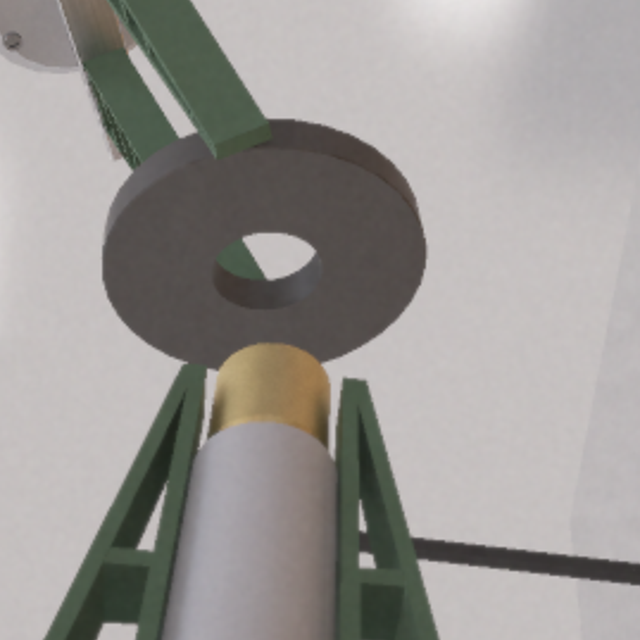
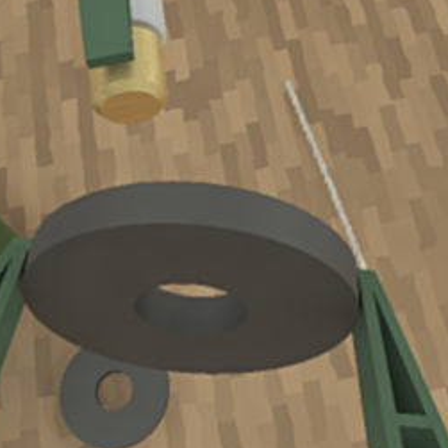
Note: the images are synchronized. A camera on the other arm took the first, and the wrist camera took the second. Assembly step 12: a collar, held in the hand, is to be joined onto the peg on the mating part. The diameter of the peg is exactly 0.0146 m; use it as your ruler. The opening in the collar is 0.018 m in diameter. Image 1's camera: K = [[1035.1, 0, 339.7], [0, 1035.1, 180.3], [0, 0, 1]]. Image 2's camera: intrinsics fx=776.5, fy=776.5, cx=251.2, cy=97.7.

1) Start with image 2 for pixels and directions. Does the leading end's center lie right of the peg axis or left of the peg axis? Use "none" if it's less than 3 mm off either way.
Right

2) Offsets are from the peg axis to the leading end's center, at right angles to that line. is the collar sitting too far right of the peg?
yes

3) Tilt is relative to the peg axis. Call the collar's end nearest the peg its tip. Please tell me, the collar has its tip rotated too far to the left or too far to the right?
Too far to the right.

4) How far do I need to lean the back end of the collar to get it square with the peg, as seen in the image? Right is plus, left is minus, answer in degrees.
12°

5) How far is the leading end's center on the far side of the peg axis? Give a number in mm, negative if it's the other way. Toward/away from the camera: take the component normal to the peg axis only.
-4

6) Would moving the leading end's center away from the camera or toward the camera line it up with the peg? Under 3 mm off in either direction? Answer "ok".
Away

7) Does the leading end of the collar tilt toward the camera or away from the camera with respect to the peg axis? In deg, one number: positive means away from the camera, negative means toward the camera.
6

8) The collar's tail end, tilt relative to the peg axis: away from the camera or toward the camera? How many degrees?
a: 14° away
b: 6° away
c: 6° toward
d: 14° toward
c

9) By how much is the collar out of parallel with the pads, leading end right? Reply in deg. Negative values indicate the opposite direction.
0
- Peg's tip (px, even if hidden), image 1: [274, 380]
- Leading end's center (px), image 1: [267, 272]
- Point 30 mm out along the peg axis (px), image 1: [286, 250]
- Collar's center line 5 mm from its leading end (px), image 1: [265, 250]
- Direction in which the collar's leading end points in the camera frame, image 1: [0.11, 0.66, -0.75]
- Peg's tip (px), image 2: [130, 108]
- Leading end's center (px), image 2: [194, 271]
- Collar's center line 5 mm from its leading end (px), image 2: [192, 299]
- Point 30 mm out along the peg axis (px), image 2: [143, 253]
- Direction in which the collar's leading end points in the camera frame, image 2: [0.05, -0.76, 0.65]
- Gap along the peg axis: 36 mm
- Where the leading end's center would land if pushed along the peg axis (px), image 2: [172, 91]
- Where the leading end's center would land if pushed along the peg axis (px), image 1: [248, 429]
